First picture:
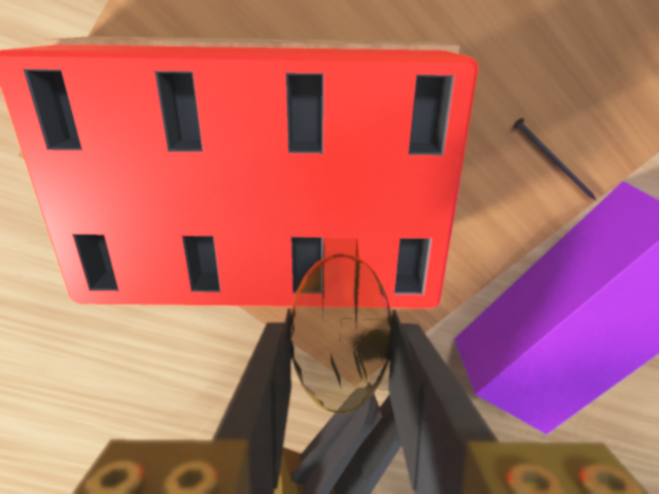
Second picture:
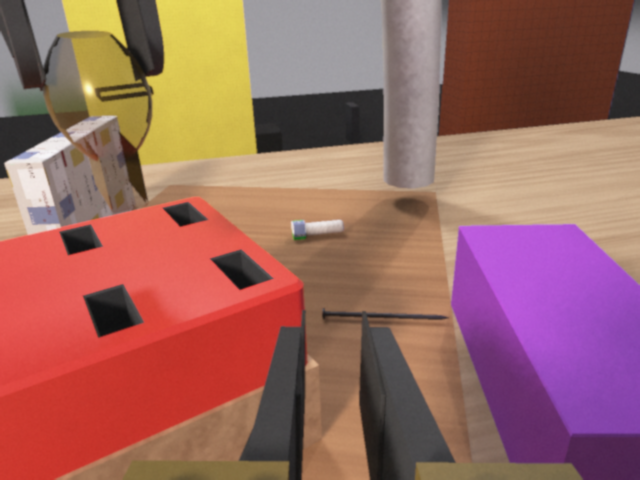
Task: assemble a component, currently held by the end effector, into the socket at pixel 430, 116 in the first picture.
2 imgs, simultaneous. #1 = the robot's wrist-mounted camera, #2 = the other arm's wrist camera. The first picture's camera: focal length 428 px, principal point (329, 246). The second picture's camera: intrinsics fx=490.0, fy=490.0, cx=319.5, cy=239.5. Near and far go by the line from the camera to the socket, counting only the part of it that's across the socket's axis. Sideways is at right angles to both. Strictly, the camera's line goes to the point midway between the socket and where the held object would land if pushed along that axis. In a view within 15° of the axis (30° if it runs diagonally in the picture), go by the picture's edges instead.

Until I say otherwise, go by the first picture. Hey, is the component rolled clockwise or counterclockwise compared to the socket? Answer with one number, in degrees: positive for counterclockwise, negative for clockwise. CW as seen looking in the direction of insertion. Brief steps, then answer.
Across its tip, its midline runs from (324, 268) to (354, 269)
Matched to the socket, that would run from (324, 268) to (354, 269)
So it's rolled about 0°
Answer: 0

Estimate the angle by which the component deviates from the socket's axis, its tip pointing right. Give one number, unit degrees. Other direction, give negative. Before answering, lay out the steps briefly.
Tip at (339, 269)
30 mm back along its center line: (340, 328)
If it were straight, that would be at (341, 324)
The difference has a component of 2.7 px left
At about 3.52 px/mm, that's 2.7 / 3.52 = 0.8 mm
Its rear end leans asin(0.8 / 30) = 2° that way, so its tip points right
Answer: 2

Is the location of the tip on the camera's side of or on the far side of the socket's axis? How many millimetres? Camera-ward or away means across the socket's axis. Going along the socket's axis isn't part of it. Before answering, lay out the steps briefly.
The first picture: tip at (339, 269), socket at (430, 116)
The second picture: tip at (121, 196), socket at (184, 213)
Let g be the gap along the axis, d the offset away from the first picture's camera, and s the offset to the right in the first picture
s ≈ -45.5 mm
In the first picture it looks 13.2 mm out along the axis: 0.29 g + 0.84 d + 0.47 s = 13.2
In the second picture it looks 8.3 mm out along the axis: 0.93 g - 0.3 d + 0.22 s = 8.3
Solving: g = 29.7 mm, d = 30.9 mm
Answer: far side, 30.9 mm

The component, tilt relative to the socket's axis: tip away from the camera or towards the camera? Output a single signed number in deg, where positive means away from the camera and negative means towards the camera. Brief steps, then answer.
If it were straight, the component would be seen about 31° from end-on
It's seen about 34° from end-on
Its rear end leans 34 - 31 = 3° away from the camera, so its tip points towards the camera
Answer: -3

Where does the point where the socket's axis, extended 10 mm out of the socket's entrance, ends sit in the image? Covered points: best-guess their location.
(436, 122)

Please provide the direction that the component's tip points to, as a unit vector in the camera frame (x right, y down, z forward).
[0.01, -0.51, 0.86]

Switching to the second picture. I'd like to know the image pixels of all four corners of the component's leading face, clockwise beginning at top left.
(97, 188), (128, 181), (147, 205), (113, 213)

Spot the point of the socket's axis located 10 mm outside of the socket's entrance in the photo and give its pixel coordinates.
(180, 192)

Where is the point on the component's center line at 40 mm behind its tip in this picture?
(92, 68)

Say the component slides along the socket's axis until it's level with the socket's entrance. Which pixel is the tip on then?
(139, 275)

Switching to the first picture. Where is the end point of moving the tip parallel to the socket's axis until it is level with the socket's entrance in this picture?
(338, 231)
